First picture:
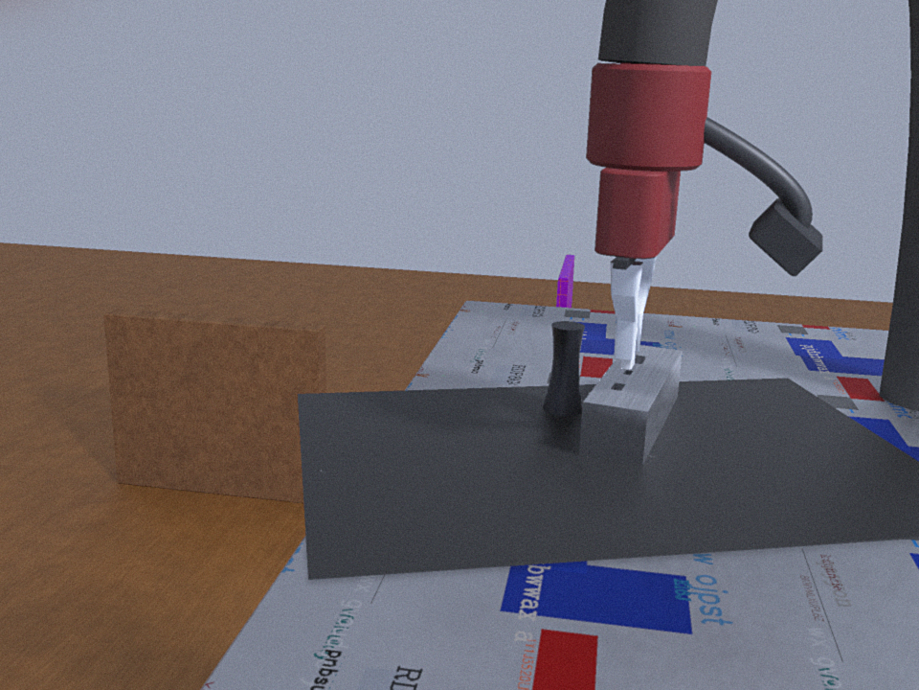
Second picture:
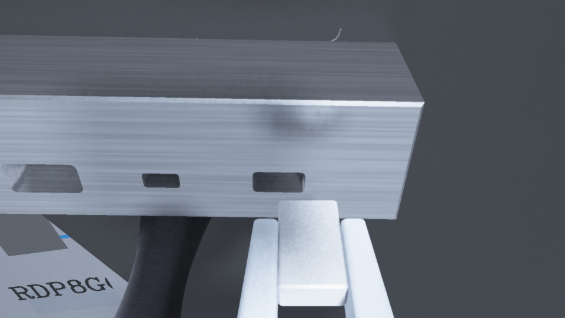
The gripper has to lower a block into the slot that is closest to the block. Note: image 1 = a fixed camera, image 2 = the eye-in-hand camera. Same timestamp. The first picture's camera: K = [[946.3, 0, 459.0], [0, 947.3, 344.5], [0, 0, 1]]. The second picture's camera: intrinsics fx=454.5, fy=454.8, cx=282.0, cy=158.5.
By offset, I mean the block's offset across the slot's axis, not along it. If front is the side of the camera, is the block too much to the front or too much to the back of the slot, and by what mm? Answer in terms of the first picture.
Too much to the front, 8.0 mm.

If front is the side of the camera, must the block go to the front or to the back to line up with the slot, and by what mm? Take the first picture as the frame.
To the back, 8.0 mm.

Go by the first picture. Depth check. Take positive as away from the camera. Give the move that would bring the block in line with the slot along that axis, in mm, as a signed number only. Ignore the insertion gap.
+8.0

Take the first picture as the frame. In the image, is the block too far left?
No
